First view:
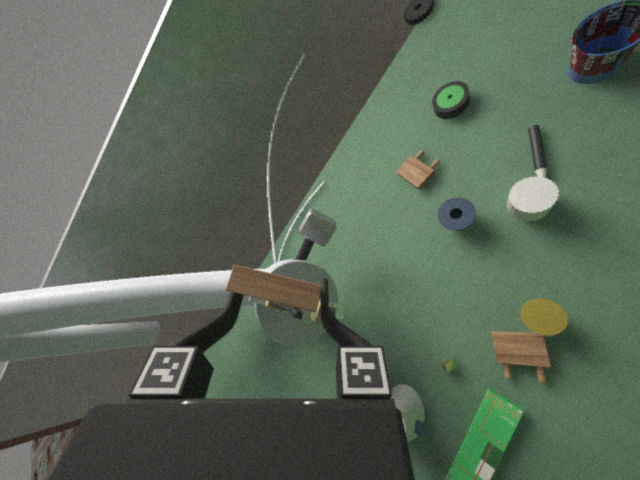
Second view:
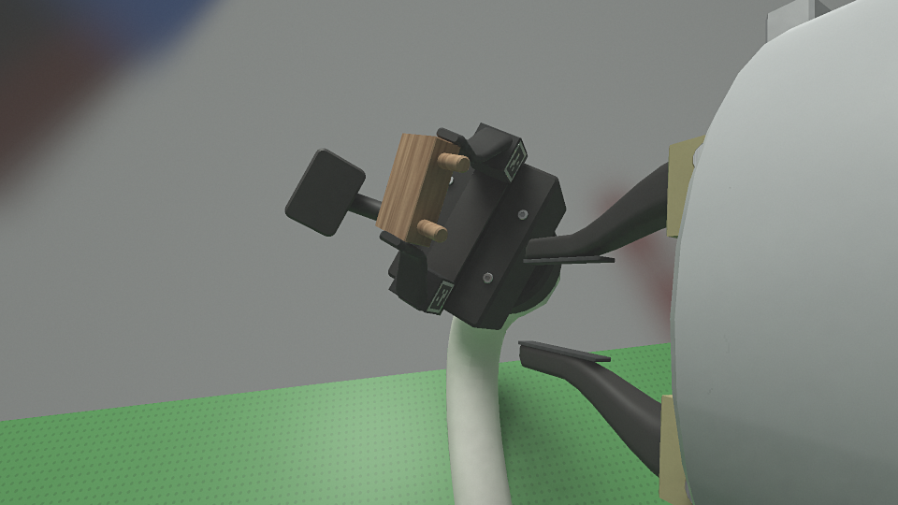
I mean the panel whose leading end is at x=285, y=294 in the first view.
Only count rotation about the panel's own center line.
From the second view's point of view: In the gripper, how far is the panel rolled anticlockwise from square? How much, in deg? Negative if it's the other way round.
+13.2

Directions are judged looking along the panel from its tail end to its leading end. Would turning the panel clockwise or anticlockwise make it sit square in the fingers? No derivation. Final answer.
anticlockwise

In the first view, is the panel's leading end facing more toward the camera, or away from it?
away

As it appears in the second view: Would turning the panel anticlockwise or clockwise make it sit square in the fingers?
clockwise

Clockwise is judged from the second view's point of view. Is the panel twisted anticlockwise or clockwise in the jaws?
anticlockwise

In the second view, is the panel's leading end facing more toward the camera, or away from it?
toward
